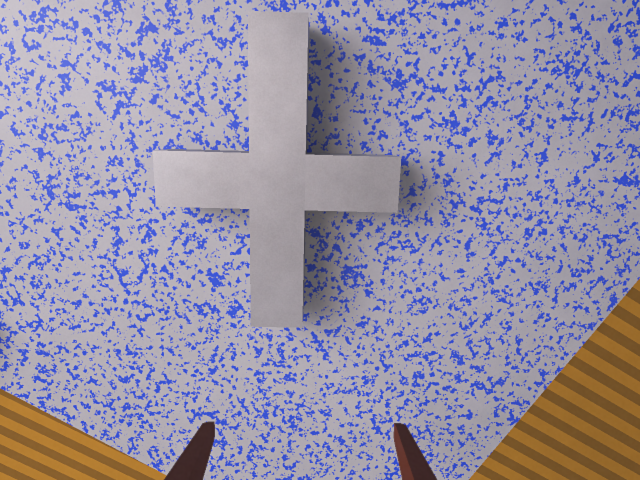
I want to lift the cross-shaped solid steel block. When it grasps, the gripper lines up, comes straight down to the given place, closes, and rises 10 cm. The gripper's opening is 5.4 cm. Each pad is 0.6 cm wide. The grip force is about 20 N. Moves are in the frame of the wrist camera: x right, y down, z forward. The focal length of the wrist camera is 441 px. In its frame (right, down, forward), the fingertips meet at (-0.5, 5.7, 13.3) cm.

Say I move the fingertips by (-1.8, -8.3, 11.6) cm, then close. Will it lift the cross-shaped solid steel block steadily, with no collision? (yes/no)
no

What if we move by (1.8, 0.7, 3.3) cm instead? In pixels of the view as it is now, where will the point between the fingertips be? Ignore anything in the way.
(354, 410)

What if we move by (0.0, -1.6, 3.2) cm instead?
(307, 350)
